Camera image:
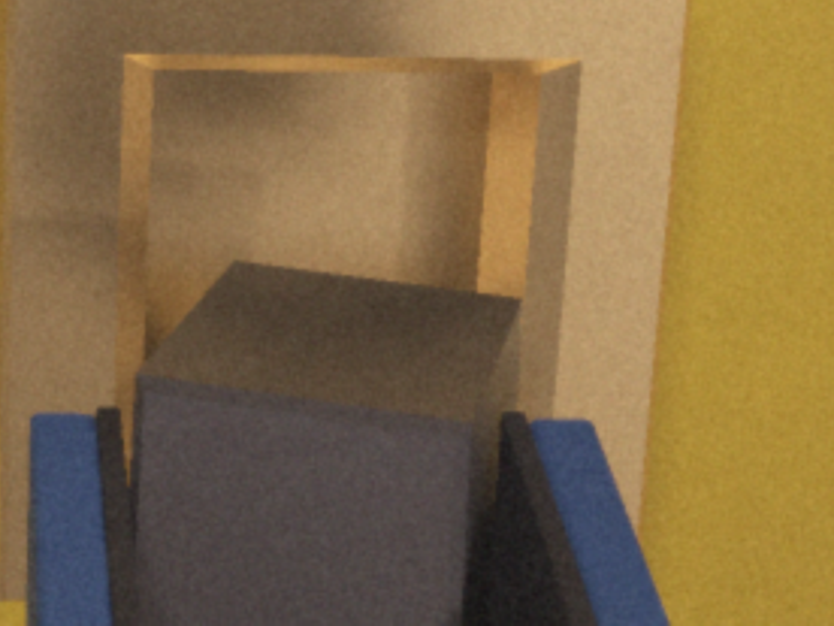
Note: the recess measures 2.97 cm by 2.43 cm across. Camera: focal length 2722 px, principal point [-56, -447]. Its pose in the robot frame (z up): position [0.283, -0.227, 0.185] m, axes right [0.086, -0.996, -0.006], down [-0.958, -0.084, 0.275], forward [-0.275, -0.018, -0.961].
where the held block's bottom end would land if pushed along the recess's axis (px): [341, 353]
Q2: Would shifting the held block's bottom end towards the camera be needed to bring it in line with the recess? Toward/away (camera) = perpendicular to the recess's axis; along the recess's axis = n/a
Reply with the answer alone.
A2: yes
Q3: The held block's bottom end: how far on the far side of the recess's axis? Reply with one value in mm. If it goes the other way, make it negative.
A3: 3.9
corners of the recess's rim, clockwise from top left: [155, 83], [547, 88], [515, 503], [141, 499]
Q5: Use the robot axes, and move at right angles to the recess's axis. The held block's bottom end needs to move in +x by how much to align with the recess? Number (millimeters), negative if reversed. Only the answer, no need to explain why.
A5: 3.9
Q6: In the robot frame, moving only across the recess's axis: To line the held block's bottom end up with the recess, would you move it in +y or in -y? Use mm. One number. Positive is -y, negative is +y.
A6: -0.6
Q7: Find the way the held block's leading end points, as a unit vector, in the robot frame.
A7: [-0.25, -0.32, -0.91]
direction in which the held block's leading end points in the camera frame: [0.30, 0.02, 0.95]
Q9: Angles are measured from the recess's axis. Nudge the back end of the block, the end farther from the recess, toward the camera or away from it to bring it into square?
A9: Away from it
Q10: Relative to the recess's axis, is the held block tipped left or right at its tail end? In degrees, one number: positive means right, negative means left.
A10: -13
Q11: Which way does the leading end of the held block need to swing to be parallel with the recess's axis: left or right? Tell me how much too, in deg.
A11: left, 13°
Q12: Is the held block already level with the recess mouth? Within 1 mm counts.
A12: no
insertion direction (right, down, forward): [0.01, -0.28, 0.96]
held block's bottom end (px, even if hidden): [367, 465]
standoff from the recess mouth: 11.9 mm
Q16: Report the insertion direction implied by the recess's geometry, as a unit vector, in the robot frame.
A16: [0.00, 0.00, -1.00]
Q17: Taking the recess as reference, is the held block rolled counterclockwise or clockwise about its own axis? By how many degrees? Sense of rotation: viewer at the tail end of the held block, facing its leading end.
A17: 0°
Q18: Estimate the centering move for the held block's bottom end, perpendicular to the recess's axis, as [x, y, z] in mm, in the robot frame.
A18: [3.9, 0.6, 0.0]
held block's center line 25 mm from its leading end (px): [292, 613]
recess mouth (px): [339, 298]
